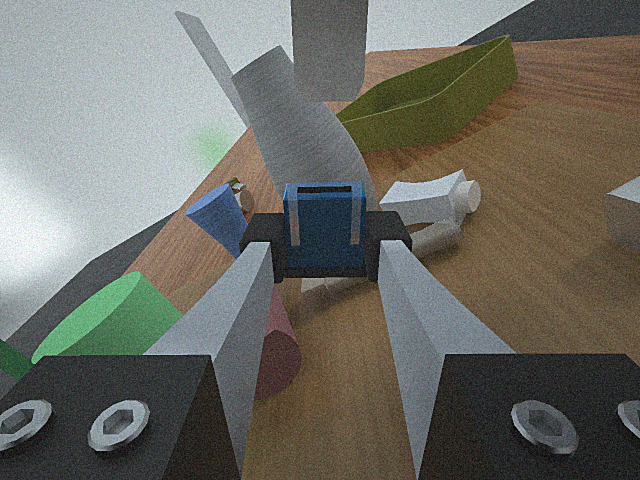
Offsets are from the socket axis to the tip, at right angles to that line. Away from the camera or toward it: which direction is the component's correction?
Away from the camera.
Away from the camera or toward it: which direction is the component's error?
Toward the camera.
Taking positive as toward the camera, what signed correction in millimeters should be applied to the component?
-13.5 mm
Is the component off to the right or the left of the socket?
It's off to the right.
